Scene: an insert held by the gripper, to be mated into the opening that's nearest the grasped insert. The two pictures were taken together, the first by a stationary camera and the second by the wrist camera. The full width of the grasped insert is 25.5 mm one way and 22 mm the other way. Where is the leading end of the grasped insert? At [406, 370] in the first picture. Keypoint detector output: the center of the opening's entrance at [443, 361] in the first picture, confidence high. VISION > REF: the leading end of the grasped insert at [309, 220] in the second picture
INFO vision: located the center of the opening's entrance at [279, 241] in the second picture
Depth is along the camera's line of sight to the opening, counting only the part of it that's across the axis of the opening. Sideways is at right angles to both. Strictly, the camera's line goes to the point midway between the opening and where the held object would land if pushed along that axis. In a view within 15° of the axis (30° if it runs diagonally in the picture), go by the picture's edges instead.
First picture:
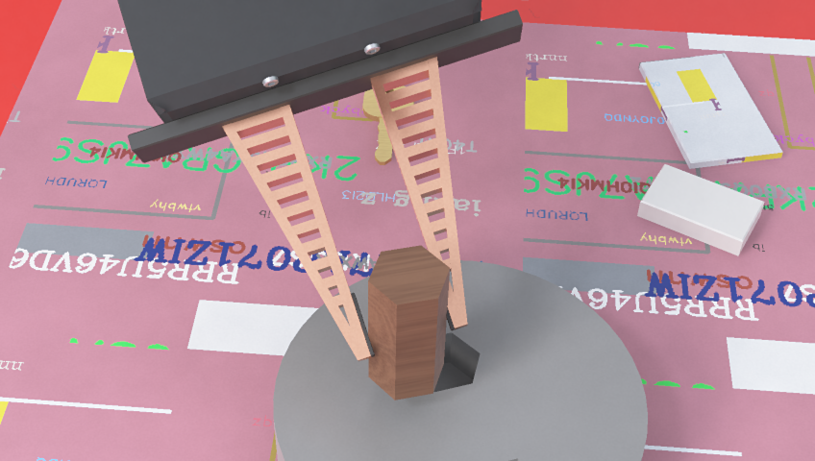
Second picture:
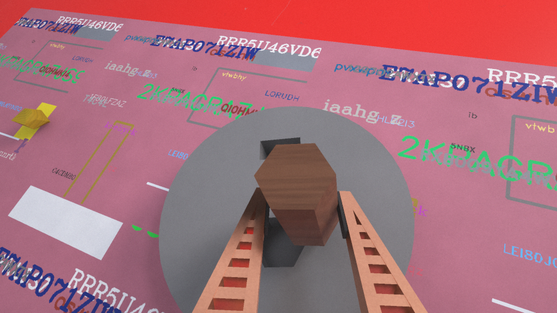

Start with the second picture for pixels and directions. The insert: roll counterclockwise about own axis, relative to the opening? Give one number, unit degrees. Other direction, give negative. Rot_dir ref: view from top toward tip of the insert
-3
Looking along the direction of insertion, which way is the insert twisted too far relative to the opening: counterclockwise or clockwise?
clockwise
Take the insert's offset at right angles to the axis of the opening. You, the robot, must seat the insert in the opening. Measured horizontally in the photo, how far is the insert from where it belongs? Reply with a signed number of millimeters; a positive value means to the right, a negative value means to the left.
+16.5 mm
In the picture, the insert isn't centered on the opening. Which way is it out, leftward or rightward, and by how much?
Rightward, 16.5 mm
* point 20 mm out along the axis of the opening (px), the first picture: [445, 324]
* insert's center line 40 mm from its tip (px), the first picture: [408, 290]
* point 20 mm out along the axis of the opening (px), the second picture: [269, 229]
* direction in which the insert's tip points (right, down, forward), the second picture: [0.19, 0.47, 0.86]
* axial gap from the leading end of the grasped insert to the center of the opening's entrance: 8.7 mm
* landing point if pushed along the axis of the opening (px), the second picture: [311, 225]
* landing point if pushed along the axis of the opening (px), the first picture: [405, 386]
